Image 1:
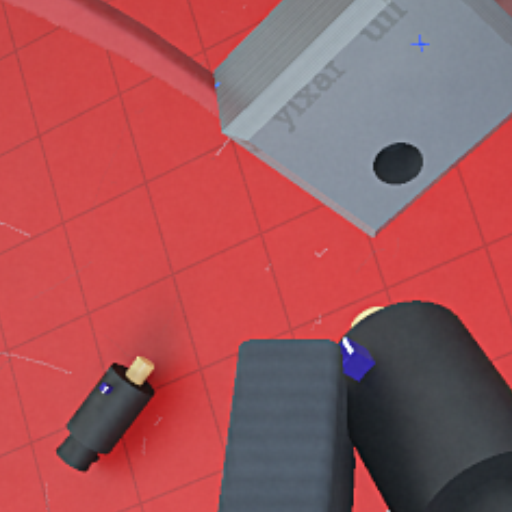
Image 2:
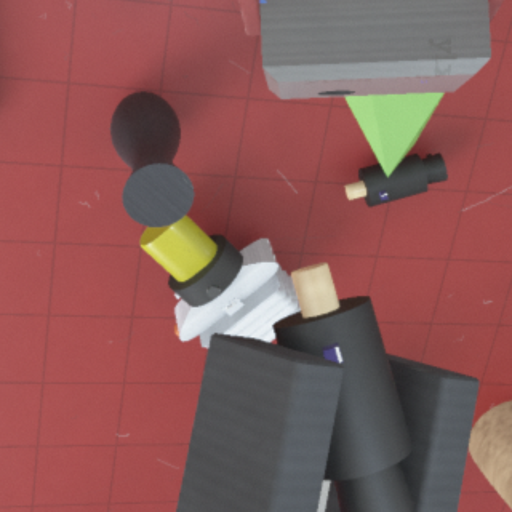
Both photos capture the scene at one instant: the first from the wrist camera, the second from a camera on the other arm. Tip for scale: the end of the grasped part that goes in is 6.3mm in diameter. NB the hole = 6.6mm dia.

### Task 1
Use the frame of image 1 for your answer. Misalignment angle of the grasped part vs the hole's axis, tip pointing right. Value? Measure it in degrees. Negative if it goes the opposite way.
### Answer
-13

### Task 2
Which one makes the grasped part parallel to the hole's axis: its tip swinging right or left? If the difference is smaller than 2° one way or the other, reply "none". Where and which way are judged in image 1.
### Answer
right

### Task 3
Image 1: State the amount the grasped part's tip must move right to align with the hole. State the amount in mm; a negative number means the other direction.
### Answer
7.7

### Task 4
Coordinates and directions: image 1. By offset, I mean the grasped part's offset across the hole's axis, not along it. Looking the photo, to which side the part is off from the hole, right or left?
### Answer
Left

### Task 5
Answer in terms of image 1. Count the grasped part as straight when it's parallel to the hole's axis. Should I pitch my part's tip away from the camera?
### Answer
No.

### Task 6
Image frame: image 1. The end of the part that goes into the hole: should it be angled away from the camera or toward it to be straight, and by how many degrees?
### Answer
Toward the camera, 5°

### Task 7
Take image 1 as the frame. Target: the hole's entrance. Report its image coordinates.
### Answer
(398, 164)

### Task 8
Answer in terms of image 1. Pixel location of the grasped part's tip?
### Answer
(374, 328)

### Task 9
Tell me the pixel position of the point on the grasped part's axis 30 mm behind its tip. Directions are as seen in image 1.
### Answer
(485, 501)

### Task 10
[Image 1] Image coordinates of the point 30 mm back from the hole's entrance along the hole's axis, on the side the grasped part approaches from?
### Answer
(444, 322)

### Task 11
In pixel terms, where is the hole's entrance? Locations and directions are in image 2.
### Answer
(336, 93)

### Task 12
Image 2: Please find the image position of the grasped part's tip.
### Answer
(309, 267)

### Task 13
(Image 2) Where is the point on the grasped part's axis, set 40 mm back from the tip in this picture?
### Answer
(375, 502)

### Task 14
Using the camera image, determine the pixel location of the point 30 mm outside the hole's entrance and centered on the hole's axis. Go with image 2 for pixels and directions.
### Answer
(344, 269)

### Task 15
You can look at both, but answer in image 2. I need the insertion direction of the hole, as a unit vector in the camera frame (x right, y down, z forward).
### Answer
[-0.04, -1.00, 0.05]

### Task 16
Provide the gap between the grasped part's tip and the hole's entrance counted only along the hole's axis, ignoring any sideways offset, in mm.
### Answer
29.2 mm

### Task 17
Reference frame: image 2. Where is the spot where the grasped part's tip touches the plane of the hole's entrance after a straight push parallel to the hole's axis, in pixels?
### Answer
(301, 90)

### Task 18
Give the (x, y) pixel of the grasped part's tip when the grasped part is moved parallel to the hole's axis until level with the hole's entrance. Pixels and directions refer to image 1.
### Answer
(338, 172)

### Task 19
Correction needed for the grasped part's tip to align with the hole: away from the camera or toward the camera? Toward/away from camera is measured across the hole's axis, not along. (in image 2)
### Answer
away

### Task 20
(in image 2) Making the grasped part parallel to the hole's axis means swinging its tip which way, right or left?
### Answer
right
